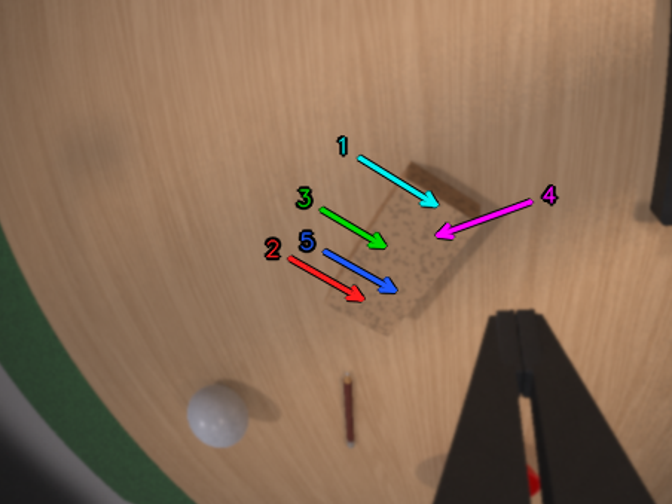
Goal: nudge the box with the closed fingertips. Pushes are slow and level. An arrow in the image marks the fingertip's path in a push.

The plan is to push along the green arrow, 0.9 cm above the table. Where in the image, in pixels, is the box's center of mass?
[397, 256]

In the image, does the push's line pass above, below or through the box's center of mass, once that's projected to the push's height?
Through it

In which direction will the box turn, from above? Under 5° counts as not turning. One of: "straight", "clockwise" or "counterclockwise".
straight
